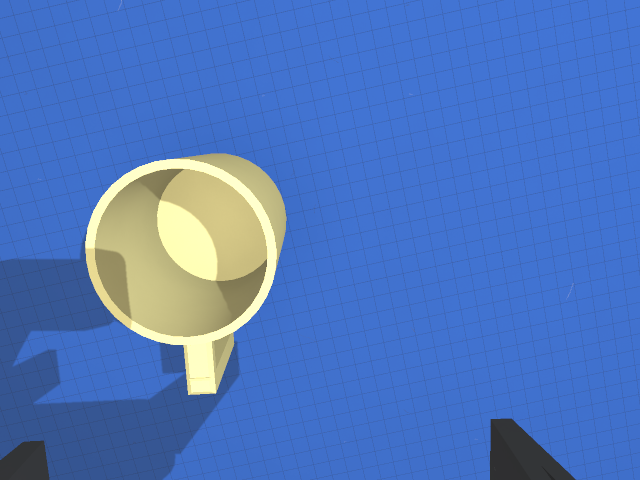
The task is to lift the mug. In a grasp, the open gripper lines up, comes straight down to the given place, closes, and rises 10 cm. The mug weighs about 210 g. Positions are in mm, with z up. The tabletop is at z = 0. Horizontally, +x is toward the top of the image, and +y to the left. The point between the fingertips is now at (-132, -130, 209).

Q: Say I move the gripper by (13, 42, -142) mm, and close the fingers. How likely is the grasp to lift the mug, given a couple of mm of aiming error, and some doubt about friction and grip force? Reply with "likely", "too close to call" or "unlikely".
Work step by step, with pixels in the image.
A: Open fingertips: (100, 259) and (292, 251)
Their height above the table: 68 mm
Way in: clear.
The fingers overlap it by 26 mm from their tips.
Width at the pads: 71 mm
Once gripped, the pads press on it head-on.
Weight: about 210 g
Center of mass: (207, 245), 2 mm horizontally from the middle of where it's gripped
The pads can hold that.
Answer: likely

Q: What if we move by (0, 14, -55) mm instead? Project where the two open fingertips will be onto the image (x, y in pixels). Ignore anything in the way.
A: (88, 366) and (379, 353)
